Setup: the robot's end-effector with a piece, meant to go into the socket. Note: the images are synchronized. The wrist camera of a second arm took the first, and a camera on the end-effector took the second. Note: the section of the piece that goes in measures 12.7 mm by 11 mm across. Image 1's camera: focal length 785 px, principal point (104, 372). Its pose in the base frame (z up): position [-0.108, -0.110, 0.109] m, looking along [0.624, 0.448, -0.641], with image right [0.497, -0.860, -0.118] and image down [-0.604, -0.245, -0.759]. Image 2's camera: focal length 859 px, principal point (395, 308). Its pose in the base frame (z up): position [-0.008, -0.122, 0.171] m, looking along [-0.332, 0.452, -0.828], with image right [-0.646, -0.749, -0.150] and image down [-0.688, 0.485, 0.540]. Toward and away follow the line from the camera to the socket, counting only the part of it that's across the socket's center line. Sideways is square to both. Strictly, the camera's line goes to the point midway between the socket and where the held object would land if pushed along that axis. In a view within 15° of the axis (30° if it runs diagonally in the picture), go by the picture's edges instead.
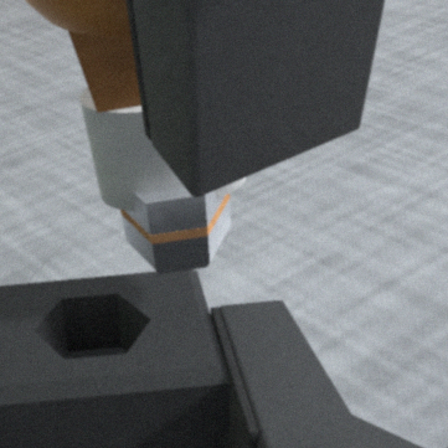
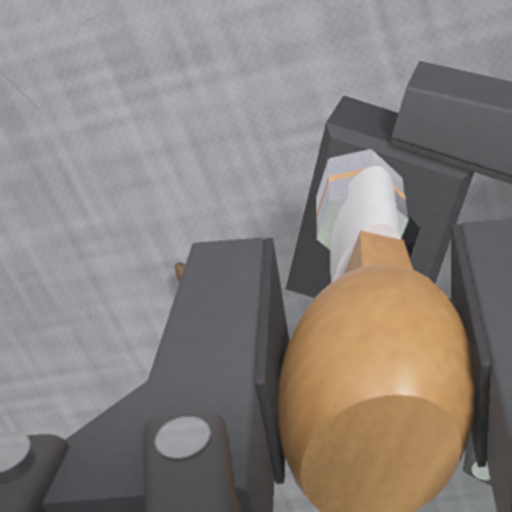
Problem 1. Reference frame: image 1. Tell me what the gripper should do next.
Swing the piece's back end 6 degrees right and 15 degrees away from the camera, pivoting on its tip. Roll it 3 degrees counterclockwise, as seen from its back end. Shift the piece 11.2 mm left and 5.3 mm towards the camera. Then guide it straight in.
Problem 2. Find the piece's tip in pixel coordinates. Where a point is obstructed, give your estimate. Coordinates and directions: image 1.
(179, 241)
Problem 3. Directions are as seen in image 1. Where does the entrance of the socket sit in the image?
(92, 324)
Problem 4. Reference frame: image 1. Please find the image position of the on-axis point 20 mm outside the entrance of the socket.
(78, 176)
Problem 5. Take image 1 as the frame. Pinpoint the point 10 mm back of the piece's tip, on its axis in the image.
(171, 179)
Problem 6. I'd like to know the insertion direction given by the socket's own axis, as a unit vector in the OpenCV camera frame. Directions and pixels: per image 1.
[0.06, 0.76, 0.64]
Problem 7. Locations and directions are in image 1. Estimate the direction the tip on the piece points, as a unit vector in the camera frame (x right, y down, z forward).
[0.16, 0.57, 0.81]
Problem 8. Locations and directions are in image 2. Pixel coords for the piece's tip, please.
(358, 182)
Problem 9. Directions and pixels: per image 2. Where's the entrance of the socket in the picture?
(376, 235)
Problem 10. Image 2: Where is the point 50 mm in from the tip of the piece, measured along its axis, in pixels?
(379, 444)
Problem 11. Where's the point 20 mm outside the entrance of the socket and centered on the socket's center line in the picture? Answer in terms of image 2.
(354, 295)
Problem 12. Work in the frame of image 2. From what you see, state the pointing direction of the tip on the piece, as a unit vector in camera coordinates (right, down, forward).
[-0.07, -0.65, 0.76]
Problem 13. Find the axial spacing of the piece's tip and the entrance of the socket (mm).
8.1 mm
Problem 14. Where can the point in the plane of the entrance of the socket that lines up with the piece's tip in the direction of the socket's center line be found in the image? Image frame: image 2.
(367, 162)
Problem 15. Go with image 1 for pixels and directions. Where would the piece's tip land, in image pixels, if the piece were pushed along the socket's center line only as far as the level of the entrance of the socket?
(179, 296)
